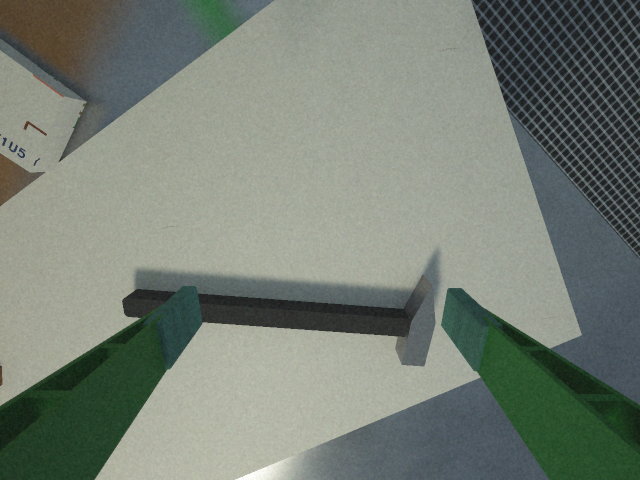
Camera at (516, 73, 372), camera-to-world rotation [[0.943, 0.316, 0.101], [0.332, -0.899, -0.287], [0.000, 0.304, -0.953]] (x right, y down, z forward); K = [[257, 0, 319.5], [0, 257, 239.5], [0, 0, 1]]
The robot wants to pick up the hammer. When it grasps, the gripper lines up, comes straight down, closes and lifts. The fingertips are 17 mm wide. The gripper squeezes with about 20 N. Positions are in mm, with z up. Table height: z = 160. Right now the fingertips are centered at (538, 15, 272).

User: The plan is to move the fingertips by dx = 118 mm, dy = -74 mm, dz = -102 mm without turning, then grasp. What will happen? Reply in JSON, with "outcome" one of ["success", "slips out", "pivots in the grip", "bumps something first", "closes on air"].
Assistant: {"outcome": "success"}

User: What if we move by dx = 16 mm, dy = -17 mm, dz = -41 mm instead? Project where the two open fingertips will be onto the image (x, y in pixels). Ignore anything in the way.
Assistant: (248, 300) and (423, 301)

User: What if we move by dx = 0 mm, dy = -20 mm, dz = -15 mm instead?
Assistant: (205, 321) and (412, 322)

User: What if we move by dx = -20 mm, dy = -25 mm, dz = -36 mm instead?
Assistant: (185, 297) and (366, 298)

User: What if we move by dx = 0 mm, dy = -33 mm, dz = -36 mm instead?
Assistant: (215, 317) and (391, 318)

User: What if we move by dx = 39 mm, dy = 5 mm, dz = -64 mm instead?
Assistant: (298, 265) and (454, 266)

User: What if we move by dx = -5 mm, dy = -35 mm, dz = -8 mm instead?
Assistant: (183, 351) and (395, 352)

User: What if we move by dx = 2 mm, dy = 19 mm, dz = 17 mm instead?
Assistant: (194, 289) and (492, 291)
